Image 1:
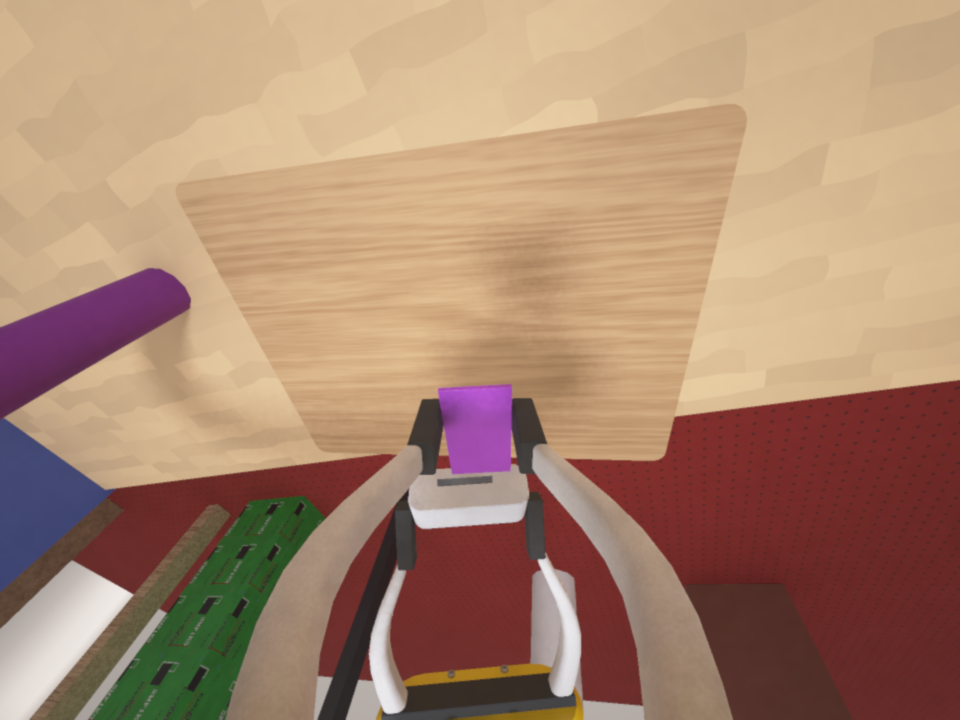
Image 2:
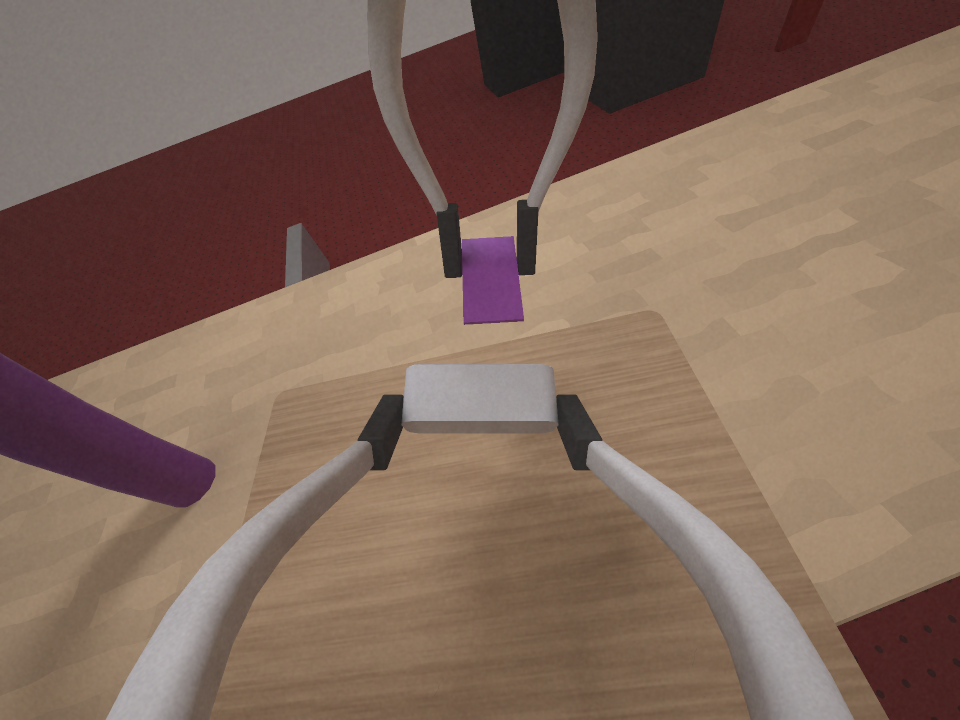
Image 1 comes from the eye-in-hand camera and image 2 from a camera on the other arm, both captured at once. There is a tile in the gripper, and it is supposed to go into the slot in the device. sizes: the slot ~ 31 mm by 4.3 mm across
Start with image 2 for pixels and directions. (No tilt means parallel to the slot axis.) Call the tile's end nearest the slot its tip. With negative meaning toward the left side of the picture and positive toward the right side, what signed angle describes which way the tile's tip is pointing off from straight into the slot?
+2°
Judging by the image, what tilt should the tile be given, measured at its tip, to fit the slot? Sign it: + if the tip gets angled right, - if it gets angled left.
-2°
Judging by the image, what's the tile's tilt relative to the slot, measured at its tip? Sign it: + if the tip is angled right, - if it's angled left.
2°
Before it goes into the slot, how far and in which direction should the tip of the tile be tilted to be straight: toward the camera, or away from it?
6° away from the camera
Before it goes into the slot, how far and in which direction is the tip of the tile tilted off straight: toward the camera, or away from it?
6° toward the camera
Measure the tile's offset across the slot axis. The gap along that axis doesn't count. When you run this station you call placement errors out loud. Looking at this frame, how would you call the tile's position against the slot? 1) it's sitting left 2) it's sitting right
2
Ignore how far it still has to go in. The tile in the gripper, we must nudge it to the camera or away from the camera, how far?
Away from the camera, 7 mm.
